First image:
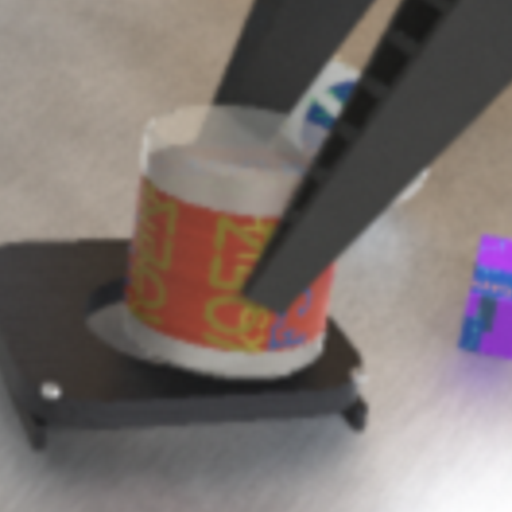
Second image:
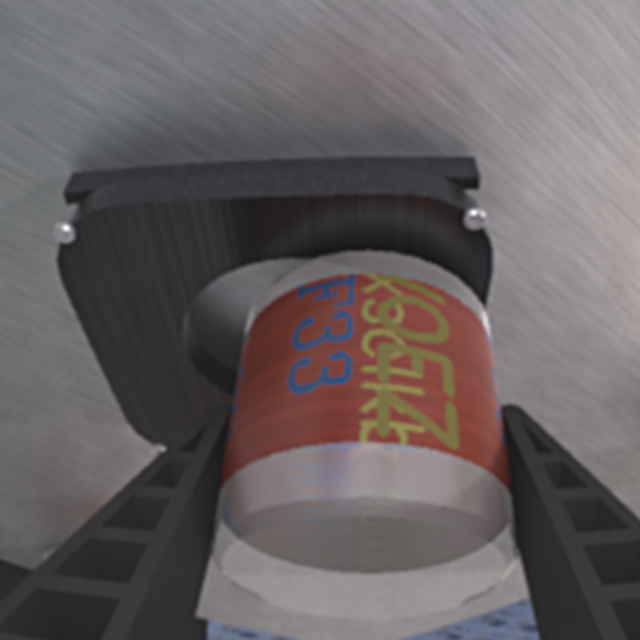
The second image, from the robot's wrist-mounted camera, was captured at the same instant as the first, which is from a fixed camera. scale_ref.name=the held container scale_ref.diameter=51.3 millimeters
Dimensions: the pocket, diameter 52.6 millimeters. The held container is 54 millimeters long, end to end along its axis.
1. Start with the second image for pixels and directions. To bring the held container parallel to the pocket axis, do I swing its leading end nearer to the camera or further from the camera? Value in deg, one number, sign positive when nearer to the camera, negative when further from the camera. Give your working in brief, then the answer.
If it were straight, the held container would be seen about 50° from end-on
It's seen about 48° from end-on
Its rear end leans 50 - 48 = 2° nearer to the camera, so its leading end points further from the camera
So: 2
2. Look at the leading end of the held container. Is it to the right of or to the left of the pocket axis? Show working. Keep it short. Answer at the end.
Leading end at (367, 336), pocket at (300, 345)
Gap along the axis ≈ 2.3 mm
Pushed straight in, it lands at (367, 328)
Its miss has a component of 67.5 px to the right
Scale that way ≈ 4.58 px/mm
Offset = 67.5 / 4.58 = 14.7 mm
So: right
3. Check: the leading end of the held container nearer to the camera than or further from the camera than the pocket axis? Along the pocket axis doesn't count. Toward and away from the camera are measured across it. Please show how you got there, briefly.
The second image: leading end at (367, 336), pocket at (300, 345)
The first image: leading end at (220, 337), pocket at (181, 318)
Let g be the gap along the axis, d the offset away from the second image's camera, and s the offset to the right in the second image
s ≈ 14.7 mm
In the second image it looks -2.6 mm out along the axis: 0.77 g + 0.63 d - 0.04 s = -2.6
In the first image it looks 10.4 mm across the axis (right is positive): -0.94 d + 0.33 s = 10.4
Solving: g = 2.2 mm, d = -5.9 mm
So: nearer
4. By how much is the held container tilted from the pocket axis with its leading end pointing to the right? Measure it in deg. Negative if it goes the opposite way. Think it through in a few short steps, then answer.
Leading end at (367, 336)
50 mm back along its center line: (364, 557)
If it were straight, that would be at (377, 560)
The difference has a component of 14.0 px to the left
At about 5.9 px/mm, that's 14.0 / 5.9 = 2.4 mm
Its rear end leans asin(2.4 / 50) = 3° that way, so its leading end points to the right
So: 3
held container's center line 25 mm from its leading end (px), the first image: (234, 246)
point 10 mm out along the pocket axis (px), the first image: (186, 284)
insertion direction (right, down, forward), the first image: [-0.10, 0.89, 0.45]
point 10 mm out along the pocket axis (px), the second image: (298, 382)
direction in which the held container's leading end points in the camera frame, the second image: [0.03, -0.74, 0.67]
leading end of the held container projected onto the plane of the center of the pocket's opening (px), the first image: (219, 345)
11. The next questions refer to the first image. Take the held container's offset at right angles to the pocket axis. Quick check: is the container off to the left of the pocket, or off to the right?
It's off to the right.
